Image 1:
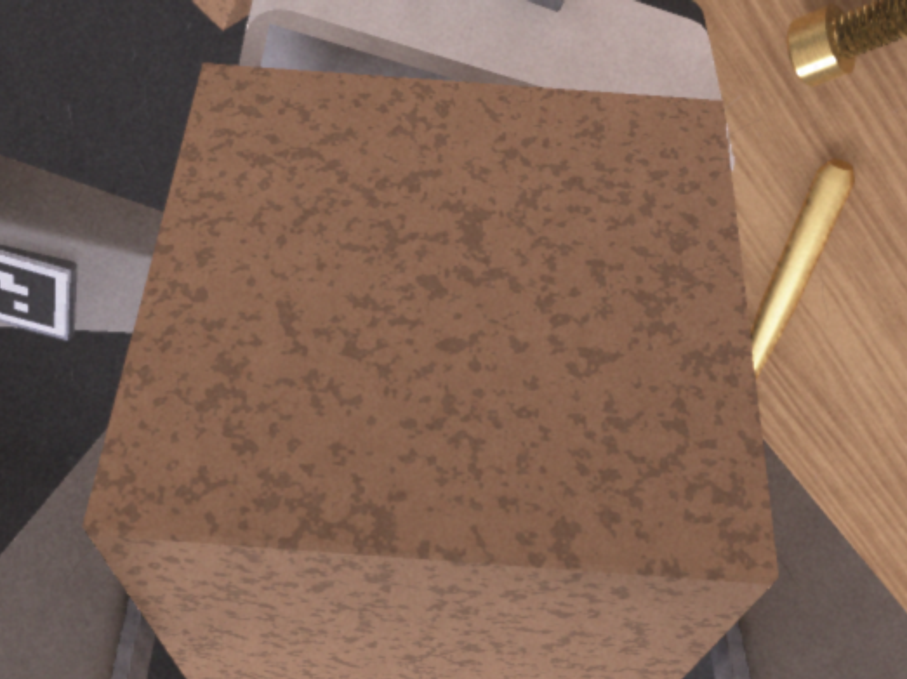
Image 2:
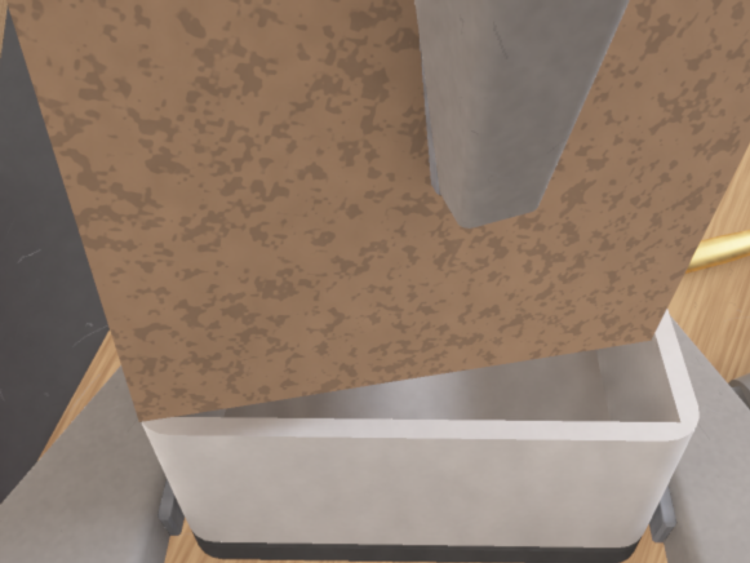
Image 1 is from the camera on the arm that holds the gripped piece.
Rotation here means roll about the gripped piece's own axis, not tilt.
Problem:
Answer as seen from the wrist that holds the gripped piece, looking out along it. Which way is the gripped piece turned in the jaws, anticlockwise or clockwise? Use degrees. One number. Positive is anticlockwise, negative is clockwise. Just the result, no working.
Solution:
-2
